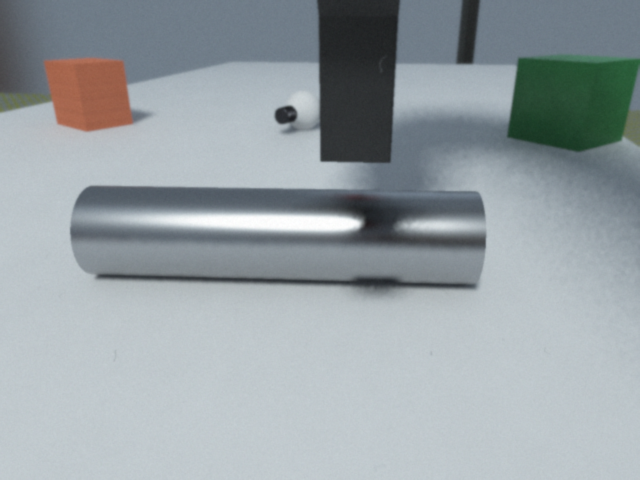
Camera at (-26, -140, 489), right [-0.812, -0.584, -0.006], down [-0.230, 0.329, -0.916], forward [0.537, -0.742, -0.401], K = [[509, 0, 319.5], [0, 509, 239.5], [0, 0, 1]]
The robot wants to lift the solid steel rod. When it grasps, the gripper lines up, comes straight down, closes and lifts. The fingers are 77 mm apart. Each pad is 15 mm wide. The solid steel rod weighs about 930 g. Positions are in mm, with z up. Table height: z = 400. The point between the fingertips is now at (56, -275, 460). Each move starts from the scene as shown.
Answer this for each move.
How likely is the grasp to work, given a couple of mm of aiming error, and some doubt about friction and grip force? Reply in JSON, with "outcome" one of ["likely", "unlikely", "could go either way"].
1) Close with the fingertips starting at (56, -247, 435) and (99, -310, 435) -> {"outcome": "unlikely"}
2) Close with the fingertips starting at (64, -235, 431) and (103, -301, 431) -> {"outcome": "unlikely"}
